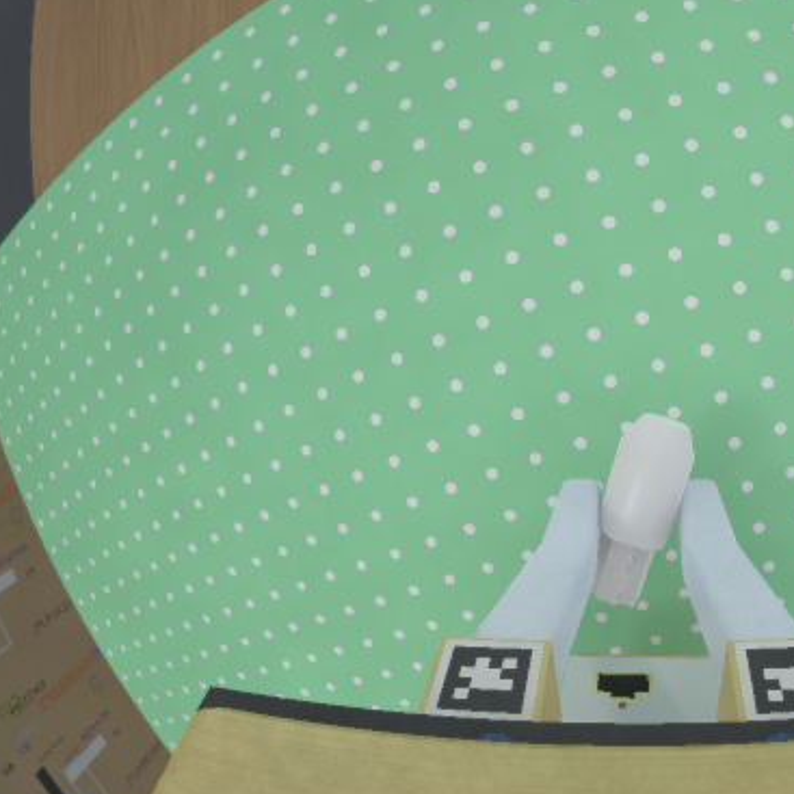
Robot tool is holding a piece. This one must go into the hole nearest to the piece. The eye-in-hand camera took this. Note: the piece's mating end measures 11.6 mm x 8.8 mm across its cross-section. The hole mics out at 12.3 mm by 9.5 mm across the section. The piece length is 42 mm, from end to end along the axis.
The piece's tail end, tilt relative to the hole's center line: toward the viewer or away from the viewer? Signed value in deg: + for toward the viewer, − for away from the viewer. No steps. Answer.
-1

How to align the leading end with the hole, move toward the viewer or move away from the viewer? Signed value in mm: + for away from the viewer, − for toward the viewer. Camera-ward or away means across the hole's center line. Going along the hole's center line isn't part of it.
-5.0

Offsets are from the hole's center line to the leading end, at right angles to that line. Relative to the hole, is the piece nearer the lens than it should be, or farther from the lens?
Farther

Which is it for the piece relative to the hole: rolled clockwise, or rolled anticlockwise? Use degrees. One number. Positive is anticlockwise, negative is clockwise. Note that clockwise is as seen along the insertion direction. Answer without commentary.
-17

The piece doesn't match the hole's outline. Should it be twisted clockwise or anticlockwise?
anticlockwise

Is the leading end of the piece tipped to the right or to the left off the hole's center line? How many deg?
15° left

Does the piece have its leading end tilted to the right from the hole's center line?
No

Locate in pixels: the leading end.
[612, 593]

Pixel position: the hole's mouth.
[623, 683]

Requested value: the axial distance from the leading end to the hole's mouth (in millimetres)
22.2

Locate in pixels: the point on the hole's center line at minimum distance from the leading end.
[625, 604]

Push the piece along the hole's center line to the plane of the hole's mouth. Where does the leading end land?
[611, 670]
